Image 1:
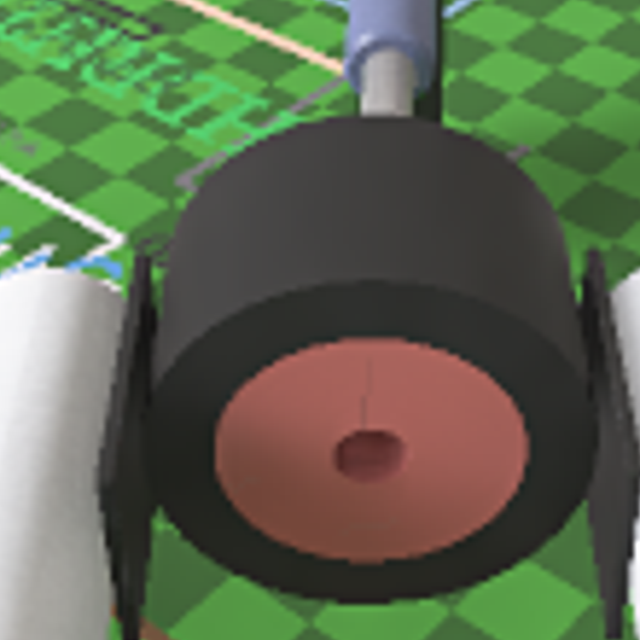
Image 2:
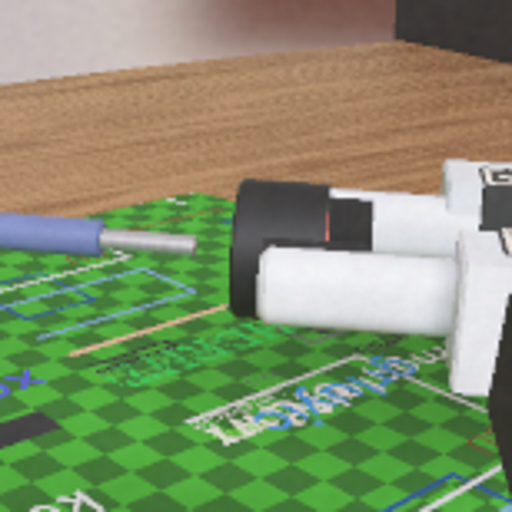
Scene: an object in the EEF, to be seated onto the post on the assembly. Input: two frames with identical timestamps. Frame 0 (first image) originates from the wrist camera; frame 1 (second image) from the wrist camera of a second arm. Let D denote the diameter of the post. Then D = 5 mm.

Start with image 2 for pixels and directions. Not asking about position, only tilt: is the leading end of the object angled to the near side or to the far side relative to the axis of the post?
near side
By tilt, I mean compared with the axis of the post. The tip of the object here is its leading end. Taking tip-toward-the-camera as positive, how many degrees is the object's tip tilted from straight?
2 degrees
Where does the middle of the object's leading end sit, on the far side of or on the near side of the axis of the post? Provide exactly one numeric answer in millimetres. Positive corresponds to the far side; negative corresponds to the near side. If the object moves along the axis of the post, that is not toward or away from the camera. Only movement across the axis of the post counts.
-1
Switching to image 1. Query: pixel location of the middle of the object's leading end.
[368, 275]
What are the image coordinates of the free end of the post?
[382, 208]
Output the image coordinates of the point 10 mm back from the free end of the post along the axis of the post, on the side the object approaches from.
[379, 281]
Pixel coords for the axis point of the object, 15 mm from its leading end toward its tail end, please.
[370, 402]
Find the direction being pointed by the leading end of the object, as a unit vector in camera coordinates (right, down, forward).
[-0.03, -0.61, 0.79]
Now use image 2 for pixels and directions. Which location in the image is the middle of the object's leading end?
[237, 248]
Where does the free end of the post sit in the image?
[195, 246]
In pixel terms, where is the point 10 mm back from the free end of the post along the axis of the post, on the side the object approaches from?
[237, 249]
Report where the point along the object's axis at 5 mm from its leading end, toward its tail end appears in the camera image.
[259, 249]
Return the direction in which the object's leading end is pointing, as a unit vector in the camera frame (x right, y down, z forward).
[-0.99, -0.07, 0.11]
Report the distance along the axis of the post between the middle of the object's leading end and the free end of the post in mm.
10 mm
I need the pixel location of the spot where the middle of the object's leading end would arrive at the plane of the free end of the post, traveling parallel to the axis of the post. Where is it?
[194, 244]
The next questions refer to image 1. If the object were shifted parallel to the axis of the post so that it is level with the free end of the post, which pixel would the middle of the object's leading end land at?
[372, 202]
